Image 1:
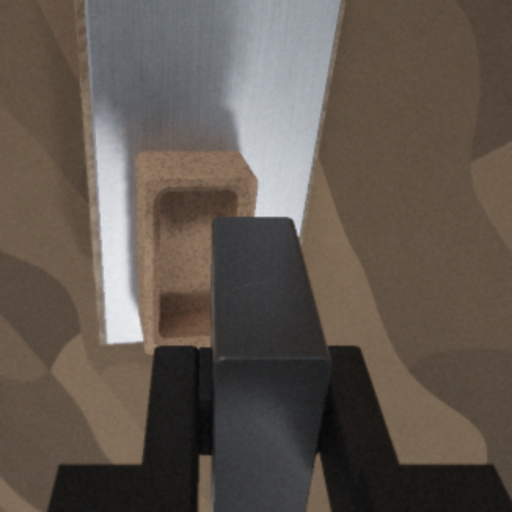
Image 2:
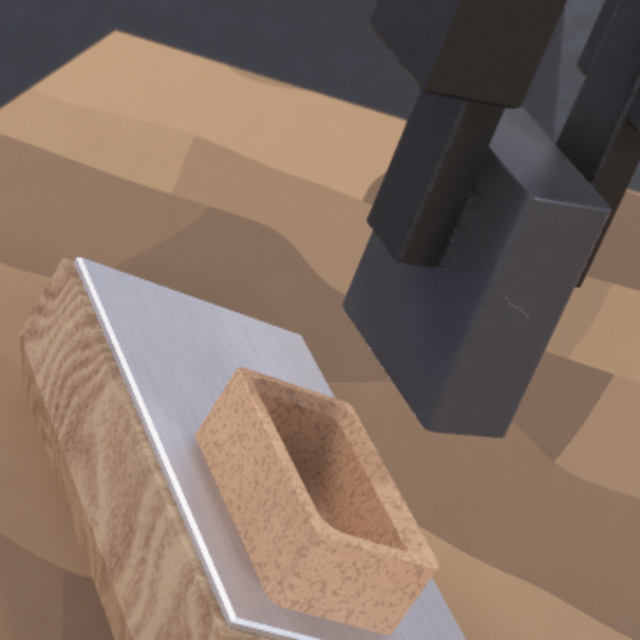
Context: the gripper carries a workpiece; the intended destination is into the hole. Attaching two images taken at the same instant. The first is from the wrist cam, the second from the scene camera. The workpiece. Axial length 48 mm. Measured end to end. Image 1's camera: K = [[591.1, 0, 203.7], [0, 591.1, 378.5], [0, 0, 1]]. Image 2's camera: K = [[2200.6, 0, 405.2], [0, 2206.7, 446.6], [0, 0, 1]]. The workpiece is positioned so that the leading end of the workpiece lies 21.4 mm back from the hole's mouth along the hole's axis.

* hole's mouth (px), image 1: [197, 274]
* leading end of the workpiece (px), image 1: [248, 301]
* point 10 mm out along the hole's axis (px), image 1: [204, 294]
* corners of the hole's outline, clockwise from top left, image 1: [161, 195], [241, 193], [226, 338], [159, 343]
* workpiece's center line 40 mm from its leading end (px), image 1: [261, 420]
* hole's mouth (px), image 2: [336, 463]
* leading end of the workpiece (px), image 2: [420, 370]
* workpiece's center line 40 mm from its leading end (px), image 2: [502, 184]
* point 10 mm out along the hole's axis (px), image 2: [364, 421]
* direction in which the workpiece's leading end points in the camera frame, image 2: [-0.36, 0.80, 0.47]
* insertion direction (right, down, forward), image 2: [-0.52, 0.77, 0.38]
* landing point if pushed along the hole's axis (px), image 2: [361, 458]
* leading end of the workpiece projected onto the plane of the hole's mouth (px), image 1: [228, 256]
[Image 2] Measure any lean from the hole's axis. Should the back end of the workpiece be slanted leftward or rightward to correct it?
It should be slanted rightward.
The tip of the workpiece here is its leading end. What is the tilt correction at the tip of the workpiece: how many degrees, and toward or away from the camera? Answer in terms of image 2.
6.3° toward the camera
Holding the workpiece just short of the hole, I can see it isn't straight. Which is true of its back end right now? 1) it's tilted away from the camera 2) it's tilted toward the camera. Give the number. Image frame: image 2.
2
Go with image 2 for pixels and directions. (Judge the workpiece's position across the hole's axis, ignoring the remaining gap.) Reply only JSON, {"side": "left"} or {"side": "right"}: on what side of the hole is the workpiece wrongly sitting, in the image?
{"side": "right"}
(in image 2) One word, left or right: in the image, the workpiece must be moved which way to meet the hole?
left
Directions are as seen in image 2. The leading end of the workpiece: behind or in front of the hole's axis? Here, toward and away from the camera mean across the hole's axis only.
behind
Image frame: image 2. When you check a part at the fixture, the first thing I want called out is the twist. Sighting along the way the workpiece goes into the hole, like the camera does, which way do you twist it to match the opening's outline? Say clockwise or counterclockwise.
clockwise
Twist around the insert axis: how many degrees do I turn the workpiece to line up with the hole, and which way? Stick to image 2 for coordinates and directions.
3.3°, clockwise
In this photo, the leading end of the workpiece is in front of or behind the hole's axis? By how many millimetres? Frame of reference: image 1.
in front, 1.5 mm
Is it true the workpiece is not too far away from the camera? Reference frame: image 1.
Yes
